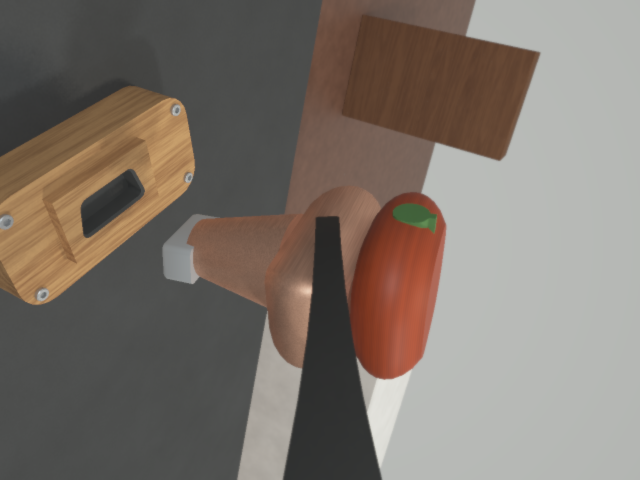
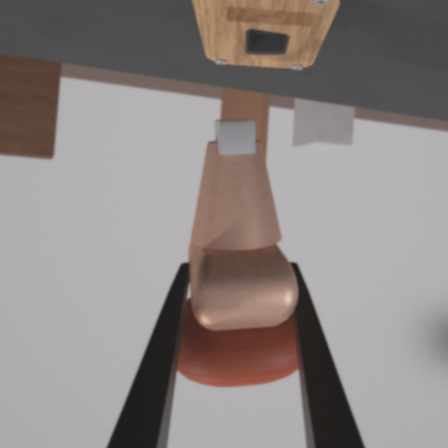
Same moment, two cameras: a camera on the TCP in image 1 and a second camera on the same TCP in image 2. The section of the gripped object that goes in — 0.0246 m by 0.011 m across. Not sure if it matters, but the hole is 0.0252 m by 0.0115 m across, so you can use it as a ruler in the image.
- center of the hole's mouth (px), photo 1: (112, 200)
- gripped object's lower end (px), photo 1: (181, 242)
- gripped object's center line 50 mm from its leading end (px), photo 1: (333, 271)
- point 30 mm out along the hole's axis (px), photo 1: (187, 232)
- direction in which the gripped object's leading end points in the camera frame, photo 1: [-0.95, -0.16, 0.27]
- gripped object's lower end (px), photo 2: (234, 120)
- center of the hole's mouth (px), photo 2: (266, 43)
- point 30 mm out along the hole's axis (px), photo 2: (260, 139)
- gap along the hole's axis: 24 mm
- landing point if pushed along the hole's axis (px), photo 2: (238, 44)
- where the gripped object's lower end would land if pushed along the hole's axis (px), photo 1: (123, 217)

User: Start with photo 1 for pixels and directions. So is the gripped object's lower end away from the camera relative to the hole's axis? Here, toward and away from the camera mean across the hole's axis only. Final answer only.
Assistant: yes

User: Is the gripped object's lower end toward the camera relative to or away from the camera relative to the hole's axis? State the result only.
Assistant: away

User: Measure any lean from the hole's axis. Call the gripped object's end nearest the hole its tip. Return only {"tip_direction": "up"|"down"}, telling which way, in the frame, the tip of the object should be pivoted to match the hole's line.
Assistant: {"tip_direction": "up"}

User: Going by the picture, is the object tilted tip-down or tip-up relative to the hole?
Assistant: tip-down

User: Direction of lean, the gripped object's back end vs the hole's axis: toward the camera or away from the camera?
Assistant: away

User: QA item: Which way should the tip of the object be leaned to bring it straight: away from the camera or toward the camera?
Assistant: The tip should be leaned 3° away from the camera.

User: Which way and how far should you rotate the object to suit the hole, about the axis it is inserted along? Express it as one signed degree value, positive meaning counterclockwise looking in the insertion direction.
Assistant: +7°

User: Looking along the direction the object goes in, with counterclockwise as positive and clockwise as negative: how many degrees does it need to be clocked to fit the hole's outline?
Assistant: 7°

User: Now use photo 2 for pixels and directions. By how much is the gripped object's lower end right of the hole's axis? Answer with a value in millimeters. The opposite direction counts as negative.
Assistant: -9

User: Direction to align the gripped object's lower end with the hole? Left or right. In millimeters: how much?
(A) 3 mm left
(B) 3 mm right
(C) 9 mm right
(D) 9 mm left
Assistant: C

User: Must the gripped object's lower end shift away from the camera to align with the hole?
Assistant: no
